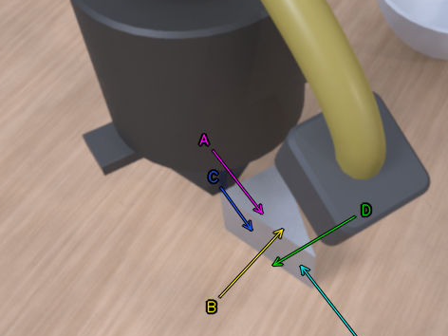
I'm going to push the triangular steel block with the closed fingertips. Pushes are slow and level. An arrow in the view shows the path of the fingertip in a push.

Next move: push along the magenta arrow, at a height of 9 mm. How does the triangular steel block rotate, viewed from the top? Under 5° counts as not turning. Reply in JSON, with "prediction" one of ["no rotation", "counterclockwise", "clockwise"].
{"prediction": "no rotation"}
